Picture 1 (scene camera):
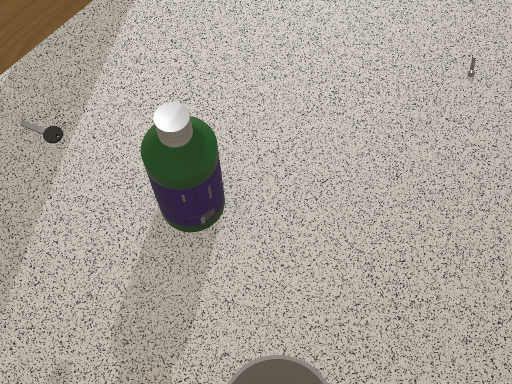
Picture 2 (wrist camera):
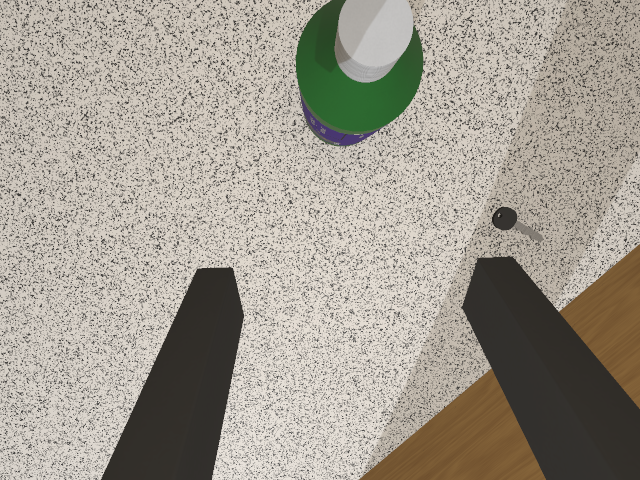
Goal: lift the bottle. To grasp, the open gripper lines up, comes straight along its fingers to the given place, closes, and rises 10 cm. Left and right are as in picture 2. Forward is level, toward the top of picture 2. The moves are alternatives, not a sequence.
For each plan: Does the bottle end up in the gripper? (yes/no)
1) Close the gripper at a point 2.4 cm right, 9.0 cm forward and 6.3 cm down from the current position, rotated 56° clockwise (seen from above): yes
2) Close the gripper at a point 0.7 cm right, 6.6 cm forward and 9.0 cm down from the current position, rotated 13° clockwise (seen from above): no
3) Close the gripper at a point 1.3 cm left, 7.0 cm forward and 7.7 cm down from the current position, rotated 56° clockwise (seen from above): no
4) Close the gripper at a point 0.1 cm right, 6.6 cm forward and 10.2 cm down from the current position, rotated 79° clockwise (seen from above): no
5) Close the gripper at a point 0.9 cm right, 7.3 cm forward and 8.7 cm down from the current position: yes
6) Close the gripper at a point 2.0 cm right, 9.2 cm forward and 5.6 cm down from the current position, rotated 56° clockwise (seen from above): yes
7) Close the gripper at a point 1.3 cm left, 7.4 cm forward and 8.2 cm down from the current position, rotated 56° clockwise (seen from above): no
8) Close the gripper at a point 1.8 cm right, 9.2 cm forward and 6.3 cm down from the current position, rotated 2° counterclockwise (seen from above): yes
